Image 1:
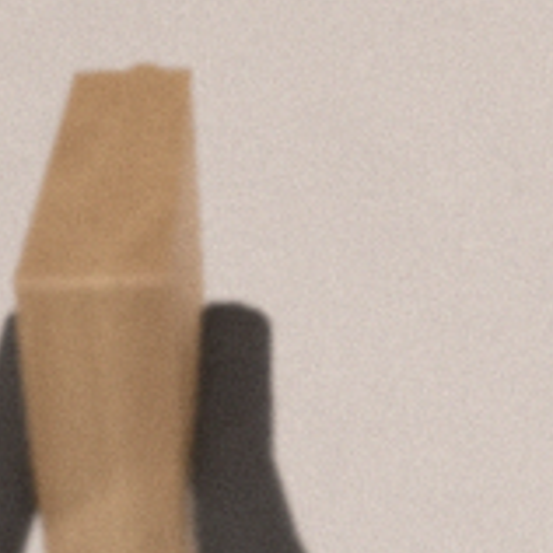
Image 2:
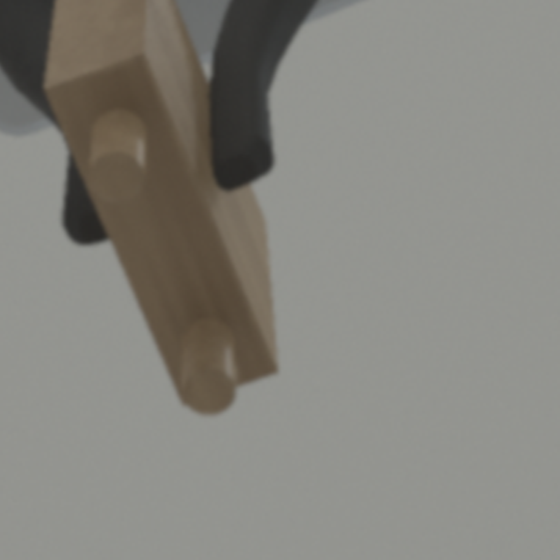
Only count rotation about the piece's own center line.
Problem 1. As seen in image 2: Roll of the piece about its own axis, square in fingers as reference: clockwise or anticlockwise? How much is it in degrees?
Clockwise, 2.2°

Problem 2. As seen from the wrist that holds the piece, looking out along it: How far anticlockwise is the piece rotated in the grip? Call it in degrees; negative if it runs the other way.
2.2

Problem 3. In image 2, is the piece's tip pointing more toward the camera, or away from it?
Toward

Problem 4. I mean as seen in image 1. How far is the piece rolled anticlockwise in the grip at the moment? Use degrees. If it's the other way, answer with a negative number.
2.2

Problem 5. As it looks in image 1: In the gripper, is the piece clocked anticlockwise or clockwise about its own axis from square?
Anticlockwise
